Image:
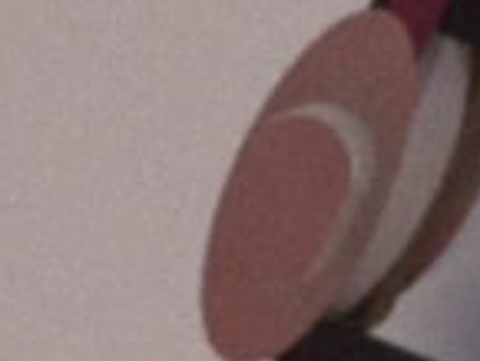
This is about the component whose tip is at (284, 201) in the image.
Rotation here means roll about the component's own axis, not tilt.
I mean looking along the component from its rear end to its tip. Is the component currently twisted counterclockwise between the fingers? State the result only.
Yes
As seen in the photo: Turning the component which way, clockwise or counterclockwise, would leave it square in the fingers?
Counterclockwise
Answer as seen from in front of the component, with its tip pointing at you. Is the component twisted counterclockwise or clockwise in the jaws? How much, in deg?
Clockwise, 5°
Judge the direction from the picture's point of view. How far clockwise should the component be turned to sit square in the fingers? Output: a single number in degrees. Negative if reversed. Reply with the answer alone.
-5
